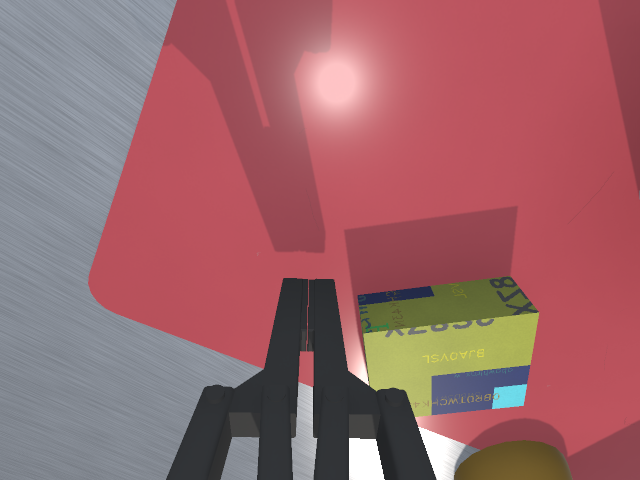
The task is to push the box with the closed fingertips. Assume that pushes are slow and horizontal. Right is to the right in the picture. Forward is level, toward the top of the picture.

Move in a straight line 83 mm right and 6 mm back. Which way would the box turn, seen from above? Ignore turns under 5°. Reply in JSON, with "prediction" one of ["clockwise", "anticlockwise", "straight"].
{"prediction": "clockwise"}
